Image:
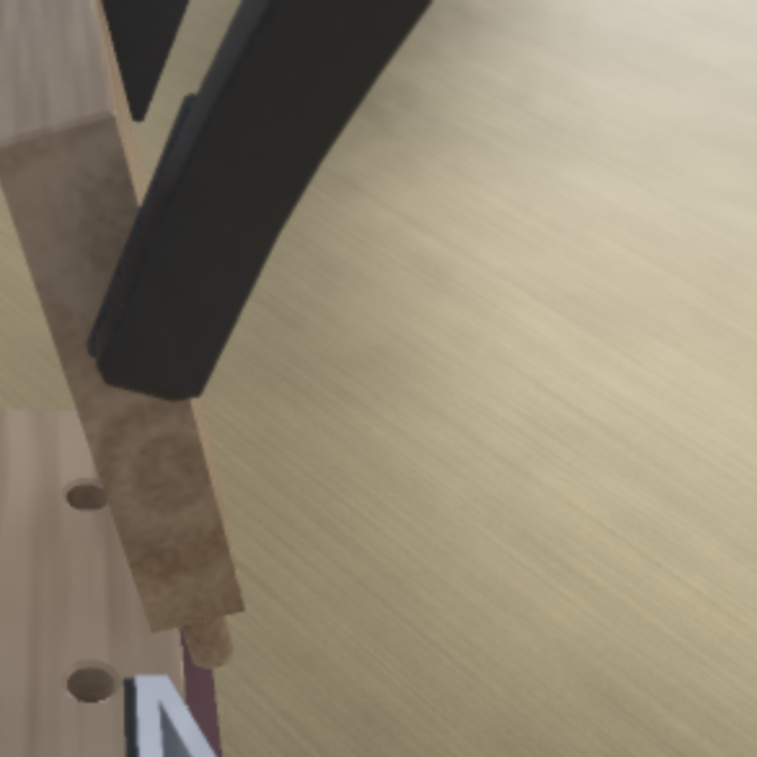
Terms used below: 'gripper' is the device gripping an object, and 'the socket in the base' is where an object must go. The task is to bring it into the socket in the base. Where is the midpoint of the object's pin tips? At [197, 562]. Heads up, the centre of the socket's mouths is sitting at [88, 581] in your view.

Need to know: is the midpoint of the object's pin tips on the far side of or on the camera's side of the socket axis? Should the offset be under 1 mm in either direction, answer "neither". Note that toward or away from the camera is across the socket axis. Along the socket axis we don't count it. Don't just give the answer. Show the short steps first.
Tip at [197, 562], socket at [88, 581]
Gap along the axis ≈ 1.9 mm
Pushed straight in, it lands at [196, 573]
Its miss has a component of 16.2 px away from the camera
Scale that way ≈ 5.48 px/mm
Offset = 16.2 / 5.48 = 3.0 mm
Answer: far side
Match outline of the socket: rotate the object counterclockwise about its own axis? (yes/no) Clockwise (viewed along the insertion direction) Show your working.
Across its tip, its midline runs from [178, 567] to [216, 558]
Matched to the socket, that would run from [178, 566] to [216, 558]
So it's rolled about 2° counterclockwise
Answer: no
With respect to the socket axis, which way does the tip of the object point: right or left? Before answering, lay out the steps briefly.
Tip at [197, 562]
50 mm back along its center line: [91, 195]
If it were straight, that would be at [243, 188]
The difference has a component of 151.1 px left
At about 10.13 px/mm, that's 151.1 / 10.13 = 14.9 mm
Its back end leans asin(14.9 / 50) = 17° that way, so its tip points right
Answer: right
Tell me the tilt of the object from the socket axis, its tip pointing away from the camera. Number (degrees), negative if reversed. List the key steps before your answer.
If it were straight, the object would be seen about 48° from end-on
It's seen about 49° from end-on
Its back end leans 49 - 48 = 1° away from the camera, so its tip points towards the camera
Answer: -1
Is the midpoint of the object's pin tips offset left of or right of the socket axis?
right
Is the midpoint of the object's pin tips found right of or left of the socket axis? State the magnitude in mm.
13.3 mm right
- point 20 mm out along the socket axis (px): [94, 453]
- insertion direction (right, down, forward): [-0.08, 0.70, 0.71]
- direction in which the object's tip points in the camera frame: [0.22, 0.70, 0.68]
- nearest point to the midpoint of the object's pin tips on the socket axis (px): [89, 569]
